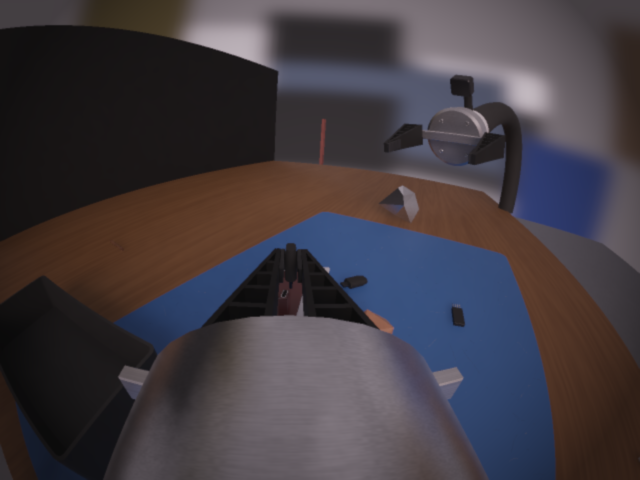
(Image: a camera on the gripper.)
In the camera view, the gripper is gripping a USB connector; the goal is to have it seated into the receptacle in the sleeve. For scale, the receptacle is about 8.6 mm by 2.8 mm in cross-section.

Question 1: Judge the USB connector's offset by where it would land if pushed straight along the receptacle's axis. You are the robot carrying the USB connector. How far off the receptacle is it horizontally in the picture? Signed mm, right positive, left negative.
+4.4 mm
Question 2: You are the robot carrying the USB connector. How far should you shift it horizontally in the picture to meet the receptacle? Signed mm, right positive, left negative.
-4.4 mm
